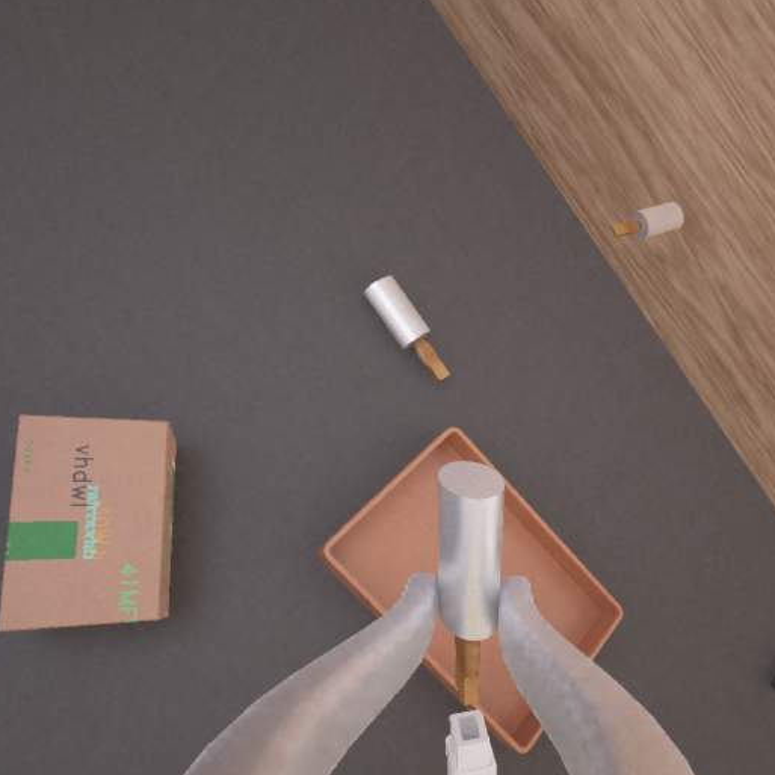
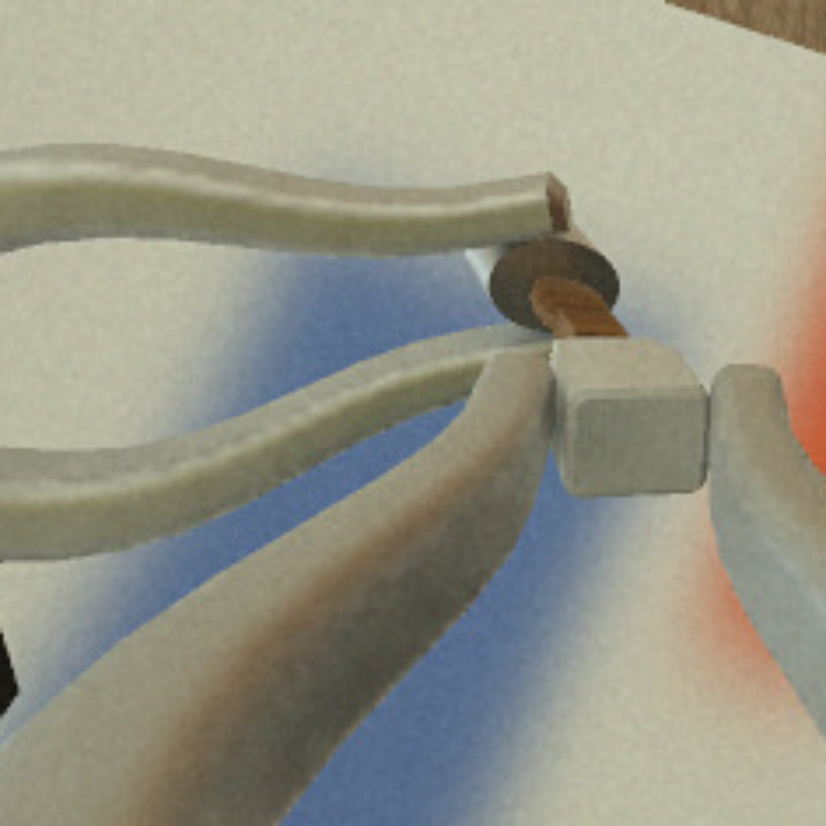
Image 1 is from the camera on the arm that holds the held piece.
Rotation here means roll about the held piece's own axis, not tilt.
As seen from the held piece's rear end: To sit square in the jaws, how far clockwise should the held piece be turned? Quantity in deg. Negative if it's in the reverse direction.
+21.5
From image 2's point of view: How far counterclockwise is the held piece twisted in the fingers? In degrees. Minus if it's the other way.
-21.5
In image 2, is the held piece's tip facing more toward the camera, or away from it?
toward
